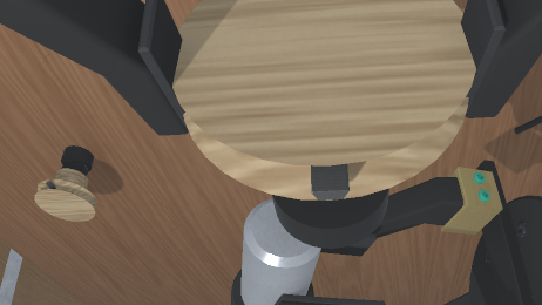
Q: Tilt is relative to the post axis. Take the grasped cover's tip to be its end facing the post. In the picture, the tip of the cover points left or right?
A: right
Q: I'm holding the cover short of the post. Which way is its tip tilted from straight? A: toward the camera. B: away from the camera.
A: B
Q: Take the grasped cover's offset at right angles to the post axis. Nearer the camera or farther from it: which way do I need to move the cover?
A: Nearer the camera.
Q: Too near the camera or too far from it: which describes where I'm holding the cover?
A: Too far from it.
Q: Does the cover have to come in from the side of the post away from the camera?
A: Yes
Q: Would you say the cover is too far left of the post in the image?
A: No
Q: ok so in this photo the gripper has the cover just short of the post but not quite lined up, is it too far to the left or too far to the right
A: too far to the right
